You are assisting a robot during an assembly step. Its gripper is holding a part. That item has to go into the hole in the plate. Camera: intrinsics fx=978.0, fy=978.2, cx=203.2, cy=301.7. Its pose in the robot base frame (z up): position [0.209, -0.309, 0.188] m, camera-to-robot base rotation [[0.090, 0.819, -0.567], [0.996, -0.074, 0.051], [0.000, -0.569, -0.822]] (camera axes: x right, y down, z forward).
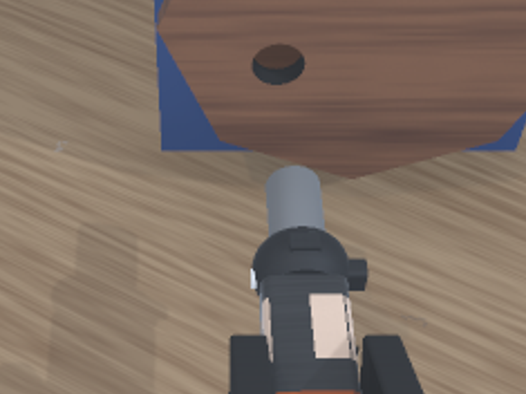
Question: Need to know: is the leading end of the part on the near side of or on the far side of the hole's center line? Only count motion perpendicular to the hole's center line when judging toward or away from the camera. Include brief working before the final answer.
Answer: Tip at (292, 183), hole at (278, 64)
Gap along the axis ≈ 28.6 mm
Pushed straight in, it lands at (285, 81)
Its miss has a component of 17.5 px to the far side
Scale that way ≈ 3.6 px/mm
Offset = 17.5 / 3.6 = 4.9 mm
=> far side

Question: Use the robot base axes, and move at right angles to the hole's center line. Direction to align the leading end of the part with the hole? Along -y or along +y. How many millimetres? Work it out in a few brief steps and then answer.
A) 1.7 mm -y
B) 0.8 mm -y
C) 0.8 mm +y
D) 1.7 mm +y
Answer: Move right ≈ -1.2 mm, along [0.09, 0.99, 0.12]
Move to the far side ≈ -4.9 mm, along [0.01, 0.11, -0.99]
y: -1.2 × 0.99 + -4.9 × 0.11 = -1.7 mm
=> A

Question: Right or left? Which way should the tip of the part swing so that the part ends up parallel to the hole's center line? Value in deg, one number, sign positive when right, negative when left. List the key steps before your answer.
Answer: Tip at (292, 183)
30 mm back along its center line: (304, 310)
If it were straight, that would be at (301, 310)
The difference has a component of 3.0 px right
At about 5.64 px/mm, that's 3.0 / 5.64 = 0.5 mm
Its rear end leans asin(0.5 / 30) = 1° that way, so its tip points left
=> +1

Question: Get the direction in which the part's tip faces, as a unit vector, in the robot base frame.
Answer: [-1.00, 0.07, 0.00]

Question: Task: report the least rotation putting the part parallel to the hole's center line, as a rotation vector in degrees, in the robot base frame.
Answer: [0, 0, -1]

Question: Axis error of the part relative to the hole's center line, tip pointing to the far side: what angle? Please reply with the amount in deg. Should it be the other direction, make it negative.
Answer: 0
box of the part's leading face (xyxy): [266, 165, 318, 200]
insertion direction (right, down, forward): [0.00, -0.82, 0.57]
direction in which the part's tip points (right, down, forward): [-0.02, -0.82, 0.57]
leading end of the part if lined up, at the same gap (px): (284, 167)
